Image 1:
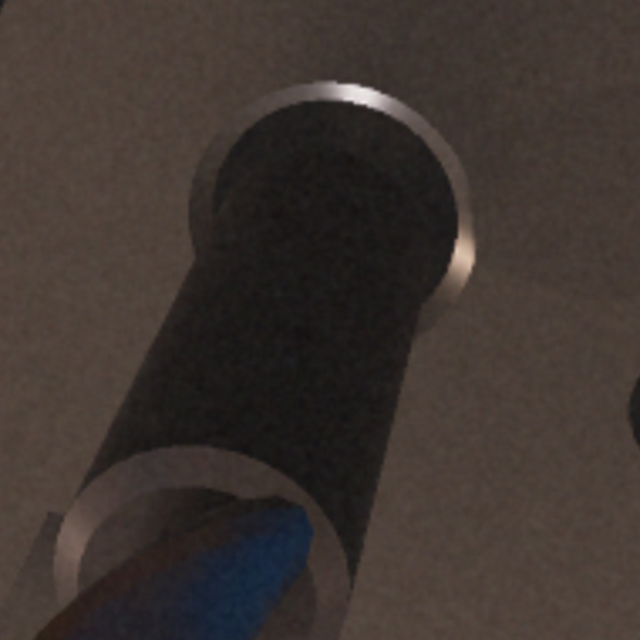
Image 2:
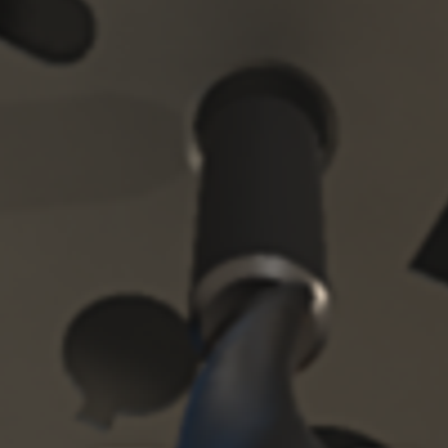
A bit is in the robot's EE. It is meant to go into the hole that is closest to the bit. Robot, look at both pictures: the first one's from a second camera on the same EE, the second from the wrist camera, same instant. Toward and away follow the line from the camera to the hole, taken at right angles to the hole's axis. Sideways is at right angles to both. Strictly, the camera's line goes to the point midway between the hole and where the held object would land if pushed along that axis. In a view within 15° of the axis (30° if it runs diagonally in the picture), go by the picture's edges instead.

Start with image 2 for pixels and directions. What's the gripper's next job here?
It's lined up and straight, so guide it straight in.
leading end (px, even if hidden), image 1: (323, 247)
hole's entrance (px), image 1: (333, 224)
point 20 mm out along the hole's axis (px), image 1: (283, 360)
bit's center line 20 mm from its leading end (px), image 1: (271, 391)
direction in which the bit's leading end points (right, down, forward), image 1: [0.03, -0.45, 0.89]
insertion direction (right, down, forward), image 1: [0.03, -0.45, 0.89]
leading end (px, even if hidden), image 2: (260, 146)
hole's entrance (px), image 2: (260, 132)
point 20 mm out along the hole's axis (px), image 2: (259, 209)
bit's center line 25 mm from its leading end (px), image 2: (259, 248)
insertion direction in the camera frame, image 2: [0.00, -0.27, 0.96]
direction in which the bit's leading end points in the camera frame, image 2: [0.00, -0.27, 0.96]
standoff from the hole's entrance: 3.9 mm
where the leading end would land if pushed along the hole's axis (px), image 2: (260, 132)
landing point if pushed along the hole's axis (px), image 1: (332, 224)
